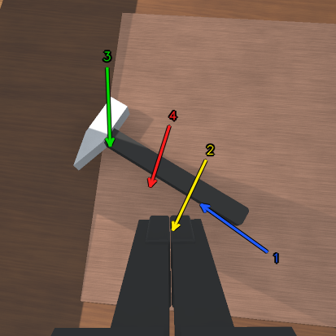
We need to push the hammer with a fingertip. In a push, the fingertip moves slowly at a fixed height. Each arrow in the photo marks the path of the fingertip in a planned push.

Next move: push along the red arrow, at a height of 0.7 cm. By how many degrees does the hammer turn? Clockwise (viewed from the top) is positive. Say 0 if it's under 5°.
37
